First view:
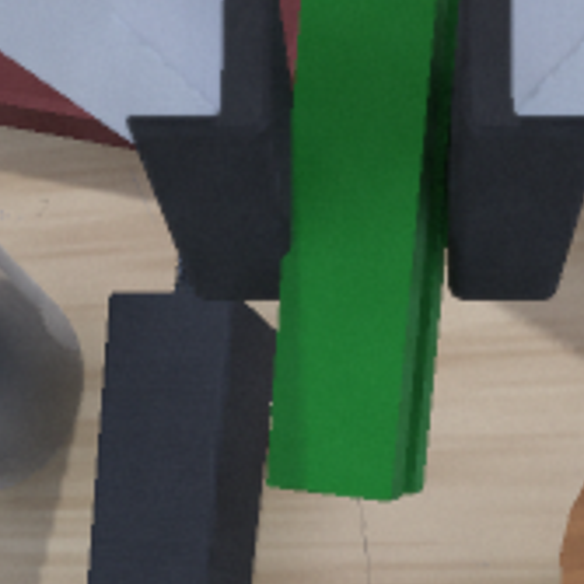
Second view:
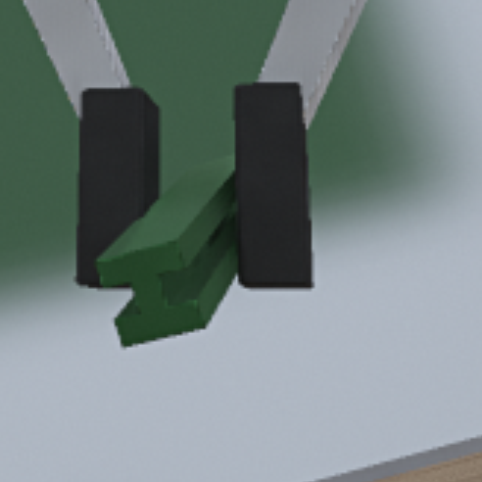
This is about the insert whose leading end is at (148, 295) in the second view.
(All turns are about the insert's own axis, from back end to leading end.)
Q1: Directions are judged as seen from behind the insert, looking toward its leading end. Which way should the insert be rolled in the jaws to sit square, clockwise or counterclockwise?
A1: Counterclockwise

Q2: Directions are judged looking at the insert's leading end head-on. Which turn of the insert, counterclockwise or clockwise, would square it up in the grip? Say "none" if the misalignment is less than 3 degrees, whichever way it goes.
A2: Clockwise

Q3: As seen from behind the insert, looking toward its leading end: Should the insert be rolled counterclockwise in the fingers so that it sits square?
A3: Yes

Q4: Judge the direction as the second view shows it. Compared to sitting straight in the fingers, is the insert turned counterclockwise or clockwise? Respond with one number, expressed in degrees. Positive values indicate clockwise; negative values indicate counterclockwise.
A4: -15
